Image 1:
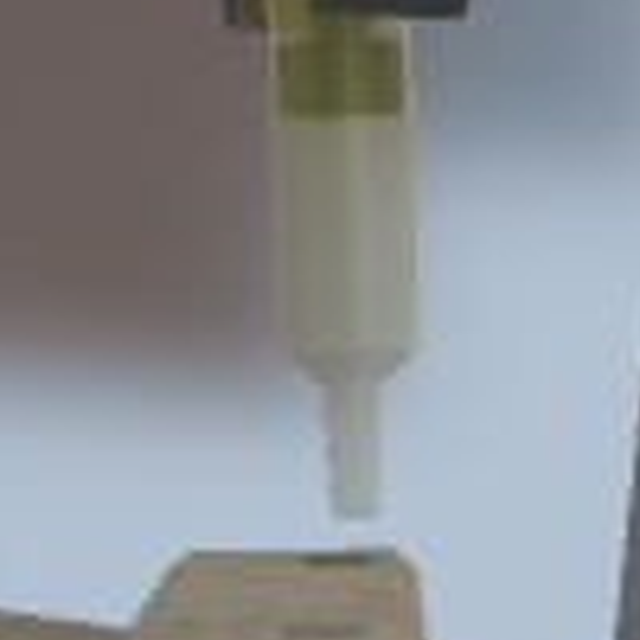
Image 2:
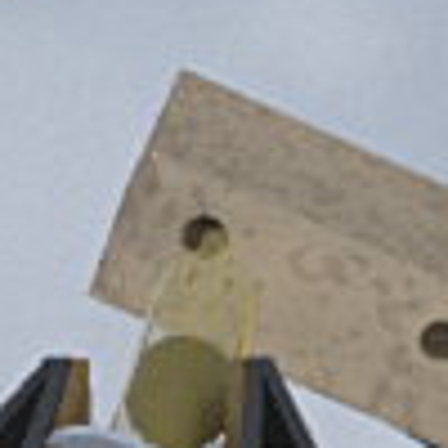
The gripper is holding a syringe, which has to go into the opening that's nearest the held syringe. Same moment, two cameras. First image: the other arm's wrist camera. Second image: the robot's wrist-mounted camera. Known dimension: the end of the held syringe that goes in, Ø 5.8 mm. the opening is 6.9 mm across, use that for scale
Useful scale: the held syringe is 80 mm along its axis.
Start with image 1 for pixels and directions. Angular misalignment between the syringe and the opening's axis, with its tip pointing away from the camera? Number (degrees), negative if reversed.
-2
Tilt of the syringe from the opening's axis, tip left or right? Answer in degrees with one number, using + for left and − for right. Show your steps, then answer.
Tip at (356, 513)
30 mm back along its center line: (344, 193)
If it were straight, that would be at (352, 192)
The difference has a component of 7.7 px left
At about 10.76 px/mm, that's 7.7 / 10.76 = 0.7 mm
Its tail end leans asin(0.7 / 30) = 1° that way, so its tip points right
Answer: -1
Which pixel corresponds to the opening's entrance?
(336, 561)
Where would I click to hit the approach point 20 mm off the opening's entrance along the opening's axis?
(333, 352)
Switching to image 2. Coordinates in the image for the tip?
(218, 244)
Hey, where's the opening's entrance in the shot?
(204, 237)
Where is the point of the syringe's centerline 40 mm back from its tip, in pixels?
(181, 391)
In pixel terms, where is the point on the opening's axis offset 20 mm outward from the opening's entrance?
(191, 299)
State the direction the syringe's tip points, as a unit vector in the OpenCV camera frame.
[0.08, -0.35, 0.93]
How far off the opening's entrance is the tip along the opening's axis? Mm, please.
4.8 mm
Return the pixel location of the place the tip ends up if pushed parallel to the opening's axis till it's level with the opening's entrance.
(221, 231)
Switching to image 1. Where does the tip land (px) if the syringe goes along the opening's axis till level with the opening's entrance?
(357, 564)
